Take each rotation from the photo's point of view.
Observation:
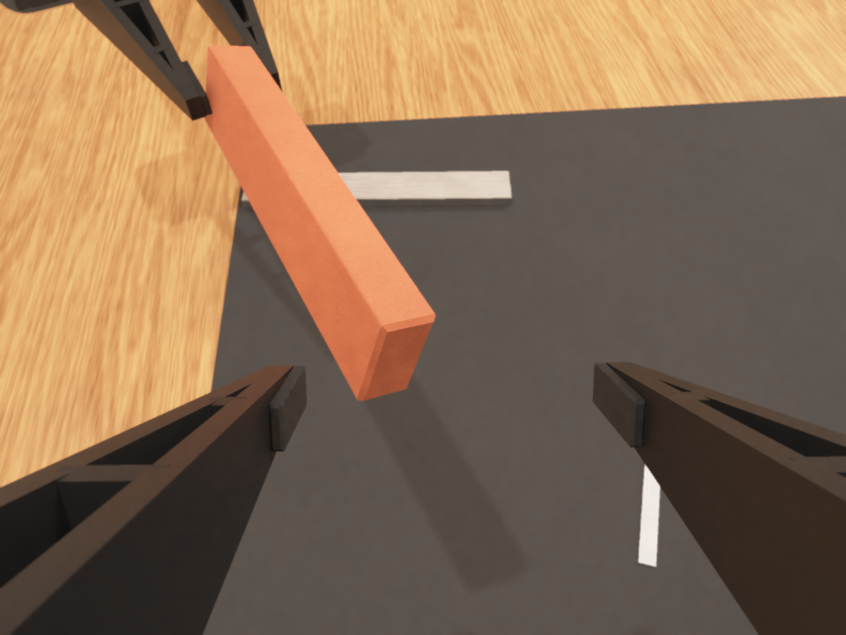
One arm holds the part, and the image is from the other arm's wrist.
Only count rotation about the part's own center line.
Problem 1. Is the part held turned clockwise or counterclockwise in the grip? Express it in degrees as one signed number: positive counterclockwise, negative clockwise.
-18

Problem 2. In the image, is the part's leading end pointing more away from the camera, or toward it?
Toward

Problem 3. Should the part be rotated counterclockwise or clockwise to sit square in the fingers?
Counterclockwise
